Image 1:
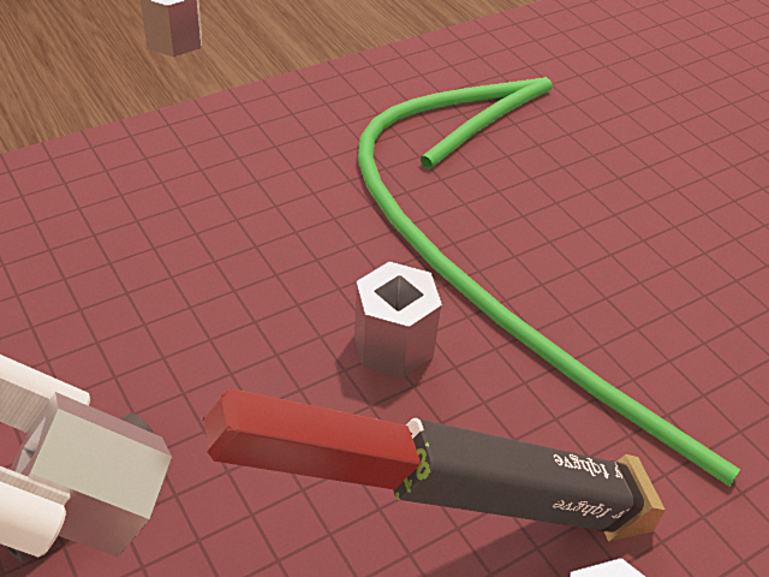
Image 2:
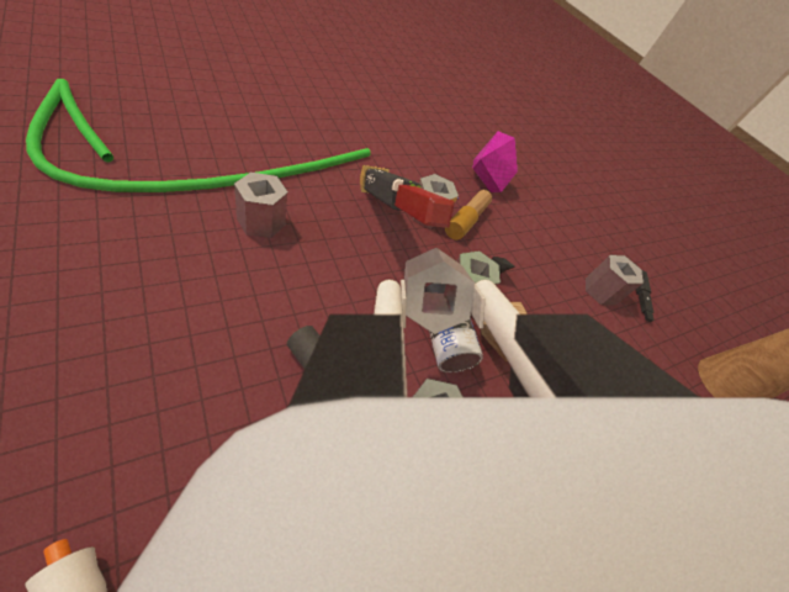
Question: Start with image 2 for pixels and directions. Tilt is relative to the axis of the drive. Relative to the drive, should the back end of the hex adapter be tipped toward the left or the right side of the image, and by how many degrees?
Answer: Toward the right side, 15 degrees

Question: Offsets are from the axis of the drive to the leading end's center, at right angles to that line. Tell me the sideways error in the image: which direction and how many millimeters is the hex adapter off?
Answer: Left, 4.4 mm

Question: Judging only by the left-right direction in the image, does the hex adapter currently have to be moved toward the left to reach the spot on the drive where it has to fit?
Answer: No

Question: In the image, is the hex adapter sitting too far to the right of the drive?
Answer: No

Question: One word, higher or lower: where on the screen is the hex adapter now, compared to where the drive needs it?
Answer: lower

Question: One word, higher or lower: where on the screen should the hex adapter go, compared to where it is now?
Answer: higher

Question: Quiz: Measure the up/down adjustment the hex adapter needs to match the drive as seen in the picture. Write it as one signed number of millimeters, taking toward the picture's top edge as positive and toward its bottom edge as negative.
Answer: +30.2 mm

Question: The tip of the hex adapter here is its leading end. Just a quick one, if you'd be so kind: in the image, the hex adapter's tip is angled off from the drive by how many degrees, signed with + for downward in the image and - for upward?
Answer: +5°

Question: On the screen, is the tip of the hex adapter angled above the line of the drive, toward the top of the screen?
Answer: No

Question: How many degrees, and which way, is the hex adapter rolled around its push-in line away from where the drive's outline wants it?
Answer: 4° counterclockwise.
